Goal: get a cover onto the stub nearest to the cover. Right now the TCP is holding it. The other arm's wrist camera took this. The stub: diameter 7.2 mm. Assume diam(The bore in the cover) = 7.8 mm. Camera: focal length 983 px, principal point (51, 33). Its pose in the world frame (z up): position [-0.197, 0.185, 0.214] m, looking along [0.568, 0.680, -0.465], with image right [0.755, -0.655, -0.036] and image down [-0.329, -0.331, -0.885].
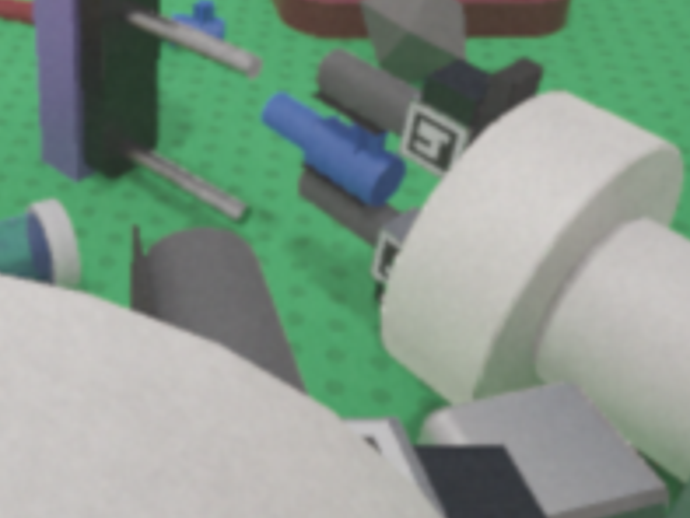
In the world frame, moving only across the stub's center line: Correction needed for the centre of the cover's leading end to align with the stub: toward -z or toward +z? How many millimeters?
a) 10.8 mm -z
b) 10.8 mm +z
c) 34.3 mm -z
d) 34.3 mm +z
b
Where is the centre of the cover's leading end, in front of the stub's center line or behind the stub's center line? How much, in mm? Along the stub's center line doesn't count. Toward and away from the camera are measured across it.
6.8 mm behind
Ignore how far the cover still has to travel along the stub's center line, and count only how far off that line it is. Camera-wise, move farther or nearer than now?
Nearer
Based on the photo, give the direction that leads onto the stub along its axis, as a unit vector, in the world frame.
[0.00, 1.00, 0.00]
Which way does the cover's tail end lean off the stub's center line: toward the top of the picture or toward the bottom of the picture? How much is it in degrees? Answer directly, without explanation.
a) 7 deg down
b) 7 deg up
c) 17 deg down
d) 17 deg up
a
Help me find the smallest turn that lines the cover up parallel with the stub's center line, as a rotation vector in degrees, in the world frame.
[-4, 0, 6]
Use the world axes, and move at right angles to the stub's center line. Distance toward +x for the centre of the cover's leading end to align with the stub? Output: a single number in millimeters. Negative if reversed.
-0.5
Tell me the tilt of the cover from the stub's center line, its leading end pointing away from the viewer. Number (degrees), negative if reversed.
3
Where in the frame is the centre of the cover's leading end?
(274, 108)
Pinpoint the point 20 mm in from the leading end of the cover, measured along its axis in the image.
(327, 142)
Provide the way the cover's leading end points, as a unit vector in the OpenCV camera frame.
[-0.57, -0.42, 0.70]
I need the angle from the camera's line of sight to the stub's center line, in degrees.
59
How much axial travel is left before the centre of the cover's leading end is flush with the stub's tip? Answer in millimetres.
7.6 mm
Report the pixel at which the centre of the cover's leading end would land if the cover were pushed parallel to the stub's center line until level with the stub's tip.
(253, 99)
